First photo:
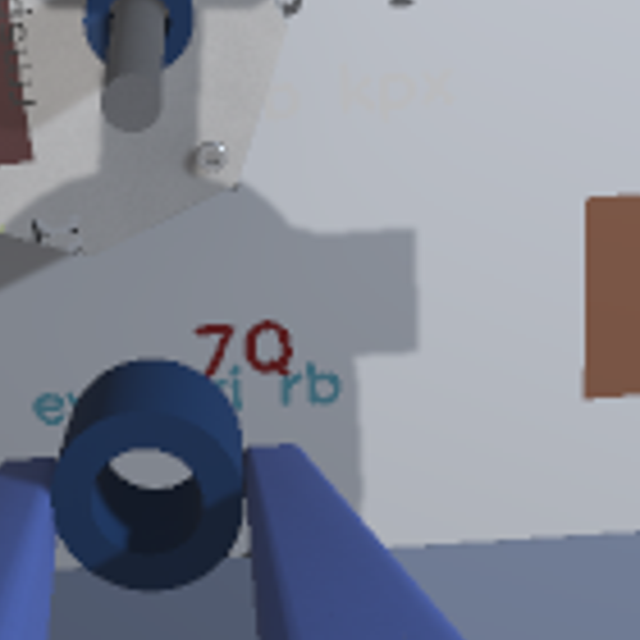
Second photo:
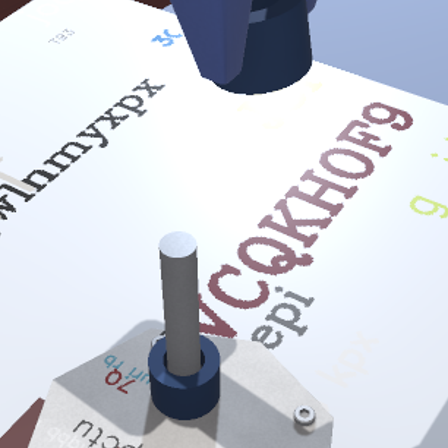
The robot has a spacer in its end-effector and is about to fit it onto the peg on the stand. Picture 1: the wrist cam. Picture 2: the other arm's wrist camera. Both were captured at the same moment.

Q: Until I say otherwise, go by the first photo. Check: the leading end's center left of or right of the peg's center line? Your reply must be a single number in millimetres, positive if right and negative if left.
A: 5.0
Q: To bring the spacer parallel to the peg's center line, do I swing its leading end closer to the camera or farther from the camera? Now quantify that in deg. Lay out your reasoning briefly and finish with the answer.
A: Leading end at x=154, y=440
10 mm back along its center line: x=149, y=482
If it were straight, that would be at x=153, y=496
The difference has a component of 12.9 px closer to the camera
At about 8.15 px/mm, that's 12.9 / 8.15 = 1.6 mm
Its tail end leans asin(1.6 / 10) = 9° that way, so its leading end points farther from the camera
Answer: 9 degrees closer
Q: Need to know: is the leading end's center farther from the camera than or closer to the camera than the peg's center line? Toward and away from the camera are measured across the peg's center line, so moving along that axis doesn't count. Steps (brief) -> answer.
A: The first photo: leading end at x=154, y=440, peg at x=131, y=103
The second photo: leading end at x=261, y=67, peg at x=177, y=244
Let g be the gap along the axis, d the offset away from the first photo's camera, and s the offset to the right in the first photo
s ≈ 5.0 mm
In the first photo it looks 36.9 mm out along the axis: 0.33 g + 0.94 d - 0.04 s = 36.9
In the second photo it looks 32.4 mm out along the axis: 0.72 g - 0.5 d + 0.49 s = 32.4
Solving: g = 55.5 mm, d = 20.0 mm
Answer: farther
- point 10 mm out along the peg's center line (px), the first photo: x=129, y=127
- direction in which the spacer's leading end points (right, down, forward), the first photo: [0.08, -0.19, 0.98]
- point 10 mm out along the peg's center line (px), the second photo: x=176, y=213
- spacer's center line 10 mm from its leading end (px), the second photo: x=254, y=19
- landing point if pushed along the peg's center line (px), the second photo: x=255, y=272
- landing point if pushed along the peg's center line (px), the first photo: x=158, y=229
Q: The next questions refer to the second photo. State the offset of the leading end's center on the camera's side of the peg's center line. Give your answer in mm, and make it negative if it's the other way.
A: 9.7
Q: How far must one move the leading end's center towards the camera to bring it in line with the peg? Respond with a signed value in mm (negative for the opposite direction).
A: -9.7
